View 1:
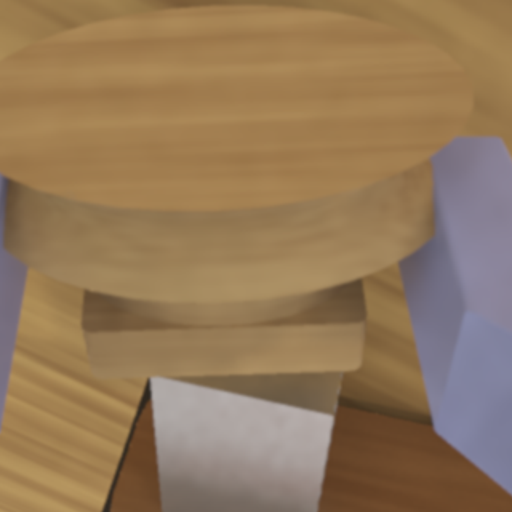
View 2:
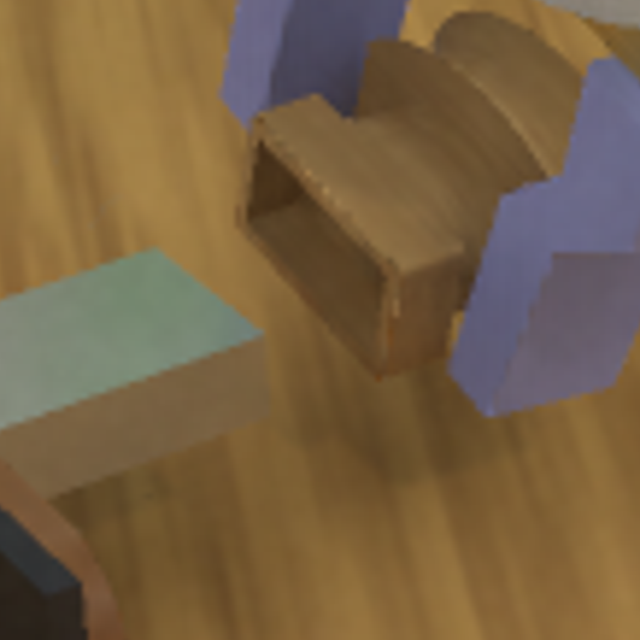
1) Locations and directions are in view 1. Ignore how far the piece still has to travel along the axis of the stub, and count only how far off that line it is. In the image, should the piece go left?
No
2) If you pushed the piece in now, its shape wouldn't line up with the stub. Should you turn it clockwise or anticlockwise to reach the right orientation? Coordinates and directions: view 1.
Turn it clockwise.
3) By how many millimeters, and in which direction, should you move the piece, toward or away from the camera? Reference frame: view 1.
4.0 mm away from the camera
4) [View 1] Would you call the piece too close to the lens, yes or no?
Yes
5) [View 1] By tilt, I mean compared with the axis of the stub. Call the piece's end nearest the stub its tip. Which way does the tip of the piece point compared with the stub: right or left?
Right
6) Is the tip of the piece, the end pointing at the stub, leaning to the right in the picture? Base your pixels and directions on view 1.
Yes
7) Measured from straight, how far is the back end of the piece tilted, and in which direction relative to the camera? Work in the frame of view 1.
3°, away from the camera
